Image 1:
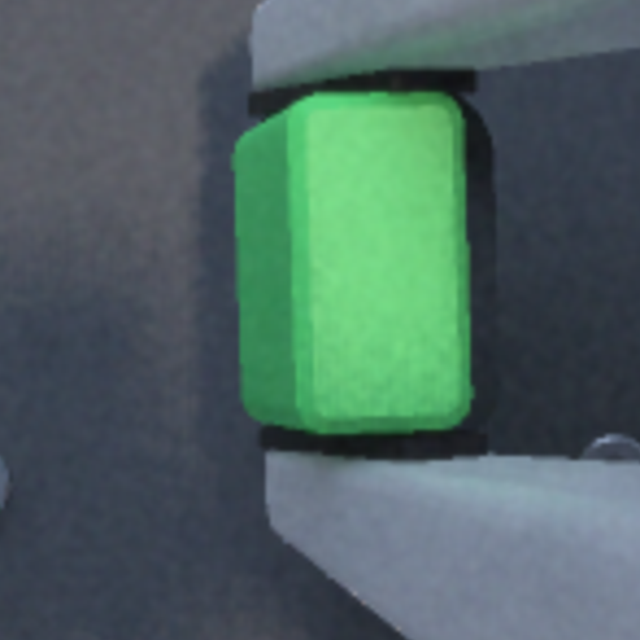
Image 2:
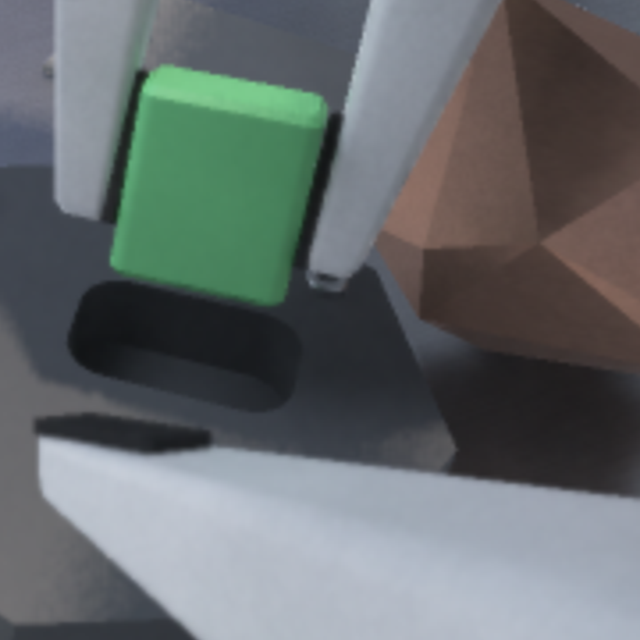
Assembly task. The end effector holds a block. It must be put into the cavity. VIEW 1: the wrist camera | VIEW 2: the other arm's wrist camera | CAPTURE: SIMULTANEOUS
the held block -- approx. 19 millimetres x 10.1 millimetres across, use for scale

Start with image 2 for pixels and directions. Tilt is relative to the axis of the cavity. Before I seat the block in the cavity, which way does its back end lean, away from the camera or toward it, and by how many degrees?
Away from the camera, by 17 degrees.

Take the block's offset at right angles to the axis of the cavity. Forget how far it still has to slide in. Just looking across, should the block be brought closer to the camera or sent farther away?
farther away

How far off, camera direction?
2.9 mm too close to the camera.

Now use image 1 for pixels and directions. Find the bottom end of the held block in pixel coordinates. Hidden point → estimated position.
(311, 274)

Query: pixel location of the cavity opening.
(372, 273)

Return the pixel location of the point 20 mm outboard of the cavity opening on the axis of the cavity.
(346, 274)

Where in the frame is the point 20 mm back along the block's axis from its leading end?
(377, 263)

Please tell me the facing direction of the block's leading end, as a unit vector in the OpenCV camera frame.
[-0.09, -0.03, 1.00]

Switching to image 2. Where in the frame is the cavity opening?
(184, 343)

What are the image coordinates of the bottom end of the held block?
(198, 276)

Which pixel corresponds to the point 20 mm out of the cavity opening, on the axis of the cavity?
(215, 208)

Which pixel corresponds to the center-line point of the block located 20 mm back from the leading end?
(234, 103)

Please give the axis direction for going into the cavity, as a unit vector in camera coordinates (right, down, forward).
[-0.06, 0.75, 0.66]

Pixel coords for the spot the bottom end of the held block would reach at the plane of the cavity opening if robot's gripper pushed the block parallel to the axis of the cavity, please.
(179, 360)

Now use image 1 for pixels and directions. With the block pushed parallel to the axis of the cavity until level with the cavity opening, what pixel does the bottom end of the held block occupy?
(330, 274)
